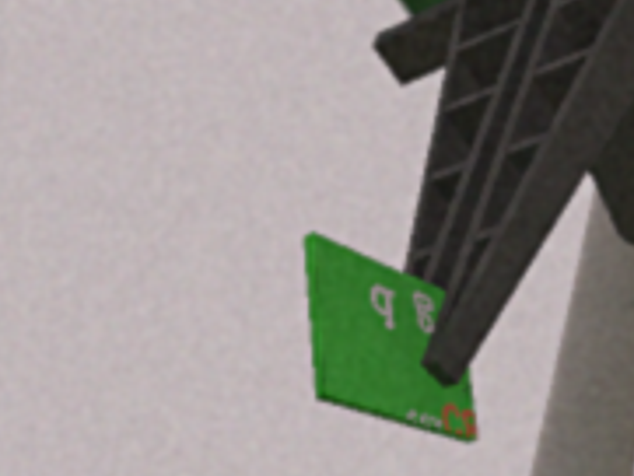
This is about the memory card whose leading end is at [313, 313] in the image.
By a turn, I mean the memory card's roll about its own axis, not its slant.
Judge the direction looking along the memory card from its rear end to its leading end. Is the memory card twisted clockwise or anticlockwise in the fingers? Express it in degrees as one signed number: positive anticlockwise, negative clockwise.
-9
